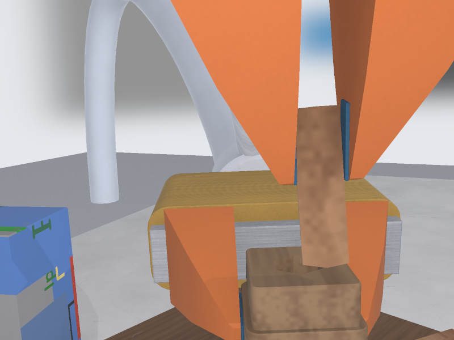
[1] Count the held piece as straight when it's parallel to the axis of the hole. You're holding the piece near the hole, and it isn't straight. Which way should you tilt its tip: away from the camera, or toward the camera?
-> away
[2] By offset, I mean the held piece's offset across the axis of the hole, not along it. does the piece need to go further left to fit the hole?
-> yes
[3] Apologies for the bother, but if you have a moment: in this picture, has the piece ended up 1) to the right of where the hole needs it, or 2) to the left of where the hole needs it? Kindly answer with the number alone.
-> 1
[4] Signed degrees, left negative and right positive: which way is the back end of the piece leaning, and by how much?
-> -3°
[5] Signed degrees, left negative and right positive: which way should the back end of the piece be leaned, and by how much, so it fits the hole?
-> +3°
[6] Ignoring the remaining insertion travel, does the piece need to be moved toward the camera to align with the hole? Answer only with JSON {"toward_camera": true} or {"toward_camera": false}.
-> {"toward_camera": false}
